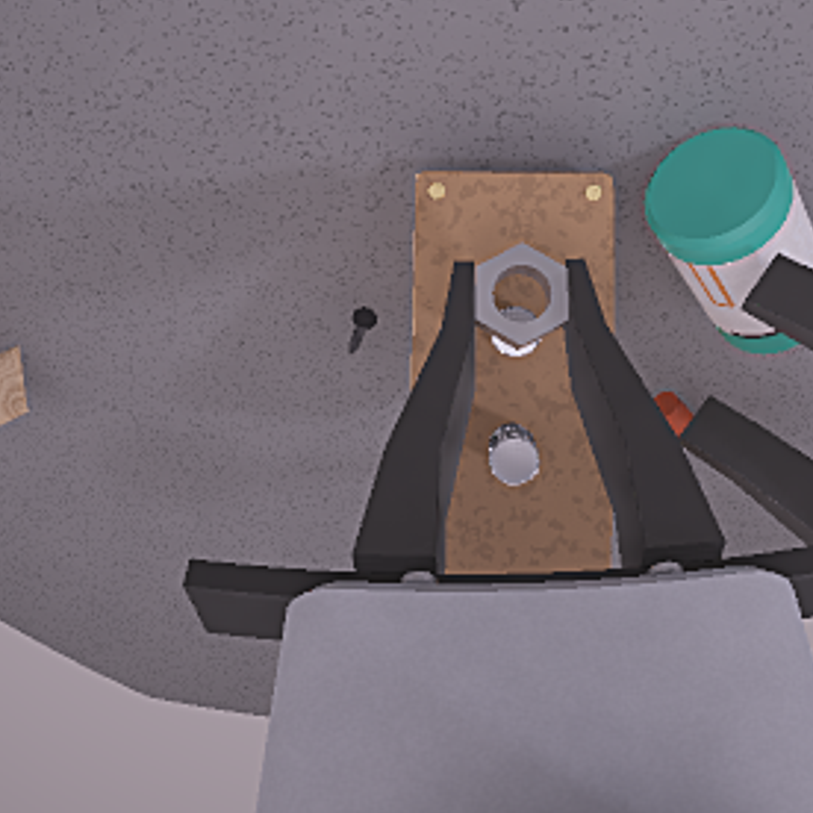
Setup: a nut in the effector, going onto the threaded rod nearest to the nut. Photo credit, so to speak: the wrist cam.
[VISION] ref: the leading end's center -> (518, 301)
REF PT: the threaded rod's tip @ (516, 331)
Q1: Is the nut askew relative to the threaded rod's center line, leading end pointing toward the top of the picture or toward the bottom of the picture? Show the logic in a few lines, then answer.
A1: Leading end at (518, 301)
10 mm back along its center line: (522, 293)
If it were straight, that would be at (520, 301)
The difference has a component of 7.6 px toward the top of the picture
At about 4.74 px/mm, that's 7.6 / 4.74 = 1.6 mm
Its back end leans asin(1.6 / 10) = 9° that way, so its leading end points toward the bottom of the picture
So: down
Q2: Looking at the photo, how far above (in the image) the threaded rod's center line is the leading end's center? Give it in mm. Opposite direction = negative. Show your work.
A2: Leading end at (518, 301), threaded rod at (516, 331)
Gap along the axis ≈ 10.6 mm
Pushed straight on, it lands at (516, 301)
Its miss has a component of 30.0 px toward the top of the picture
Scale that way ≈ 4.26 px/mm
Offset = 30.0 / 4.26 = 7.0 mm
So: 7.0
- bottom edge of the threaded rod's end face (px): (516, 356)
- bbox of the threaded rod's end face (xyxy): [491, 307, 540, 356]
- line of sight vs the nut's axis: 11°
